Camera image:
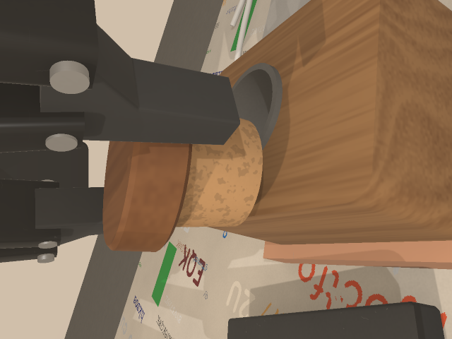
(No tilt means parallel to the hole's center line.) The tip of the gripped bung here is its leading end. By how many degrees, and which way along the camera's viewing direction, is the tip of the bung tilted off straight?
2° toward the camera

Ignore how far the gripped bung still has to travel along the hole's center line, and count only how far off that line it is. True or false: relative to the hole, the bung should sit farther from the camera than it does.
True

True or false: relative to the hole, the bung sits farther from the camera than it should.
False

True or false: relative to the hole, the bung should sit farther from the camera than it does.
True

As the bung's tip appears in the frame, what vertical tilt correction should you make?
Tip tilted down

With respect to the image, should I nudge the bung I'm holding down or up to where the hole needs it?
up

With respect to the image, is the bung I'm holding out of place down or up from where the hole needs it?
down

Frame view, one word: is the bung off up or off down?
down
